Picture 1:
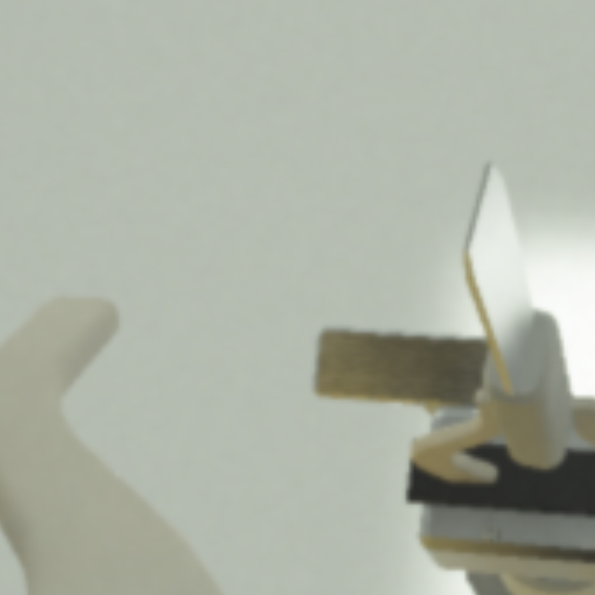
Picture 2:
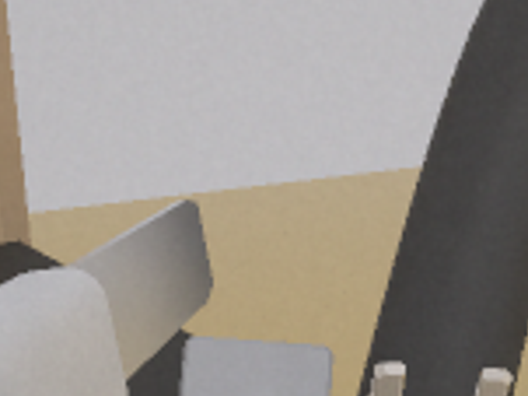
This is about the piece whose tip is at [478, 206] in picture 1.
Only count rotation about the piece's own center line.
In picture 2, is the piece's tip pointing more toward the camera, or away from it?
Away

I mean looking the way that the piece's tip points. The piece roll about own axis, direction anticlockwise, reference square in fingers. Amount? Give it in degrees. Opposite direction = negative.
8
